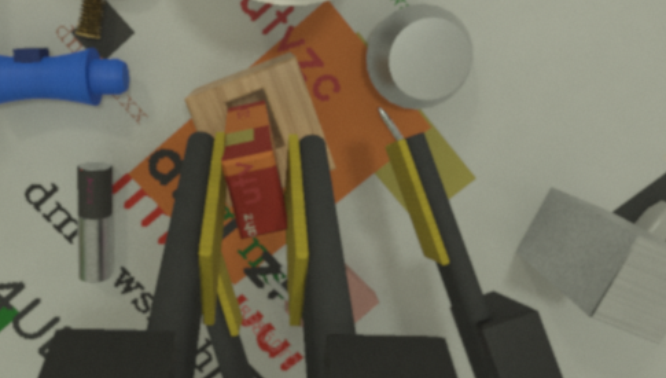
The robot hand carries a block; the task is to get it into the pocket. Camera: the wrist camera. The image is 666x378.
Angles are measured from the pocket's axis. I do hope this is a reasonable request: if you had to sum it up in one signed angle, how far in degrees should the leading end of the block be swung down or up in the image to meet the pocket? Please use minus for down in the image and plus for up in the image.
-5°
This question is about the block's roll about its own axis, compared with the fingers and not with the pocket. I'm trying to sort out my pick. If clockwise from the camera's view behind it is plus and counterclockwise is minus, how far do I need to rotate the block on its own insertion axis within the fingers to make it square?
14°
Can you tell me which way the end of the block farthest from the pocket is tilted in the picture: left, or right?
Right
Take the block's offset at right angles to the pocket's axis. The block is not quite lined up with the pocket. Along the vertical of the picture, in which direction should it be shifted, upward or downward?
Downward
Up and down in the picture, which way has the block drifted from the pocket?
Up
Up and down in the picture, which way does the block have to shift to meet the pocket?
Down
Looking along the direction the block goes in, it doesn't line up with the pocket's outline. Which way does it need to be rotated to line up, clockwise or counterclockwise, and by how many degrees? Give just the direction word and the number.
counterclockwise 8
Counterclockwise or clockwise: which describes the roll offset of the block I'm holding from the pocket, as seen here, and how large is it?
Clockwise, 8°.
